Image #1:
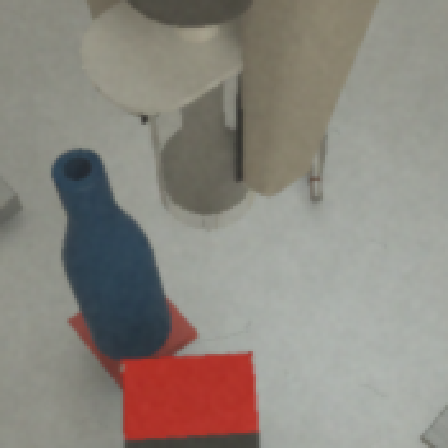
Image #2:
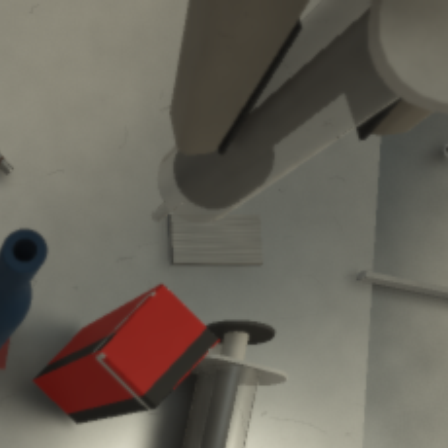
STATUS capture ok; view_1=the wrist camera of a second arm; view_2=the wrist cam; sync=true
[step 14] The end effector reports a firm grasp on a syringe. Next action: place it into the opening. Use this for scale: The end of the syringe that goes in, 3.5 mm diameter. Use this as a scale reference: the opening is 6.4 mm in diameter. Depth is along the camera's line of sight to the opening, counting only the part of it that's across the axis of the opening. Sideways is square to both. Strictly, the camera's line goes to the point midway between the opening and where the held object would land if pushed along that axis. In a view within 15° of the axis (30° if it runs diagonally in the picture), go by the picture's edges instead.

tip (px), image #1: [210, 225]
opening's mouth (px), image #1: [77, 168]
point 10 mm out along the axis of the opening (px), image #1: [67, 141]
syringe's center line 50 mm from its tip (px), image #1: [201, 88]
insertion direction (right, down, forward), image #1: [0.05, 0.47, 0.88]
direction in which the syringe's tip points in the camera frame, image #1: [-0.01, 0.40, 0.92]
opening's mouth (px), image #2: [24, 250]
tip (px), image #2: [156, 215]
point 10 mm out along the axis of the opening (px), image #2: [35, 232]
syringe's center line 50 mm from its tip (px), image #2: [338, 66]
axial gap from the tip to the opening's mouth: 0.3 mm
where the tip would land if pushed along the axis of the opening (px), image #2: [156, 216]
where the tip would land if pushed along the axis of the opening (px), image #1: [210, 226]

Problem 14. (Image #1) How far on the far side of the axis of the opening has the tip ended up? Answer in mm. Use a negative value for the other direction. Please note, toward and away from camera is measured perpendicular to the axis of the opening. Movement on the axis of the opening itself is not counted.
-23.8

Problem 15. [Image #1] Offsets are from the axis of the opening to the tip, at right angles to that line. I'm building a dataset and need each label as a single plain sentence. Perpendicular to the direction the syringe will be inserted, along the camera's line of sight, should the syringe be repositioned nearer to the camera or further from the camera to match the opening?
It should be repositioned further from the camera.

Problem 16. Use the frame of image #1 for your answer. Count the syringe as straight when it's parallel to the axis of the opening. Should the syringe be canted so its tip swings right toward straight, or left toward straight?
Right

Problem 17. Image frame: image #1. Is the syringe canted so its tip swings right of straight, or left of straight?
Left

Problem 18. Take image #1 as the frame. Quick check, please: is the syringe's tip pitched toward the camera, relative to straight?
No

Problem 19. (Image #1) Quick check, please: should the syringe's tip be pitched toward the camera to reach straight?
Yes

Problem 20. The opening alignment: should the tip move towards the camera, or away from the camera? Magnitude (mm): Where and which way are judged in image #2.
towards, 27.1 mm

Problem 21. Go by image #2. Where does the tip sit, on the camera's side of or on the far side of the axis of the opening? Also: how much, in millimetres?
far side, 27.1 mm
